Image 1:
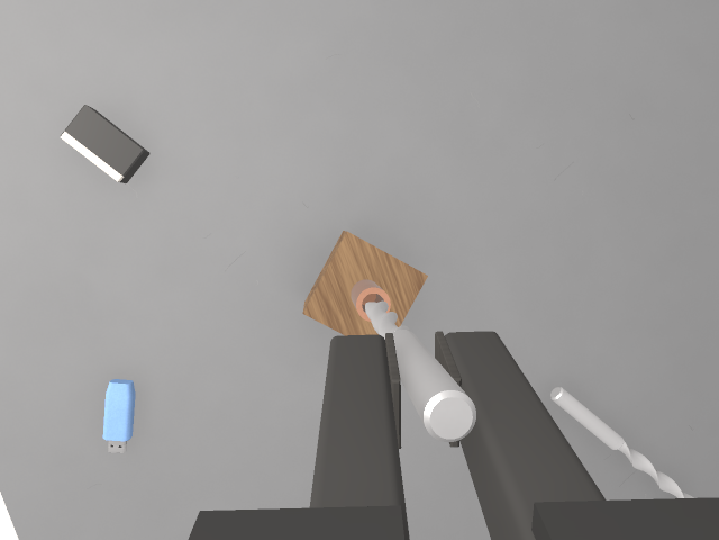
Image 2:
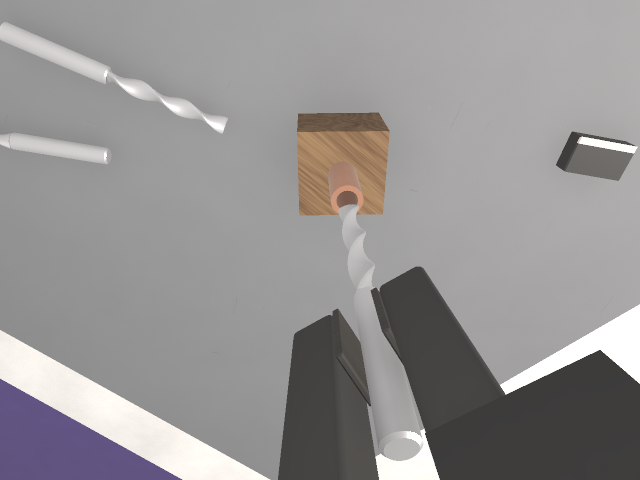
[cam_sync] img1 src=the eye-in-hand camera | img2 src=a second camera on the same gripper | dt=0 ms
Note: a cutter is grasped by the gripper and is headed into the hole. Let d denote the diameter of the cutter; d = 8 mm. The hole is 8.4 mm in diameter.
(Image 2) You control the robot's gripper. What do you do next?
It's lined up and straight, so push it straight in.
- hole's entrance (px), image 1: (373, 304)
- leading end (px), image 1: (376, 307)
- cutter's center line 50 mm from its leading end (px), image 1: (398, 340)
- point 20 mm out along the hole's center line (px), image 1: (380, 314)
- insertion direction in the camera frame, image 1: [-0.08, -0.10, 0.99]
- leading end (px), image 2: (348, 209)
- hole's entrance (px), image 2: (347, 200)
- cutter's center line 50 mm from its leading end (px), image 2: (365, 287)
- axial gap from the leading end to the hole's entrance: 7.1 mm
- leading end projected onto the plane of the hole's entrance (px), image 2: (347, 201)
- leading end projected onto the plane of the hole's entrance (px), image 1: (373, 304)
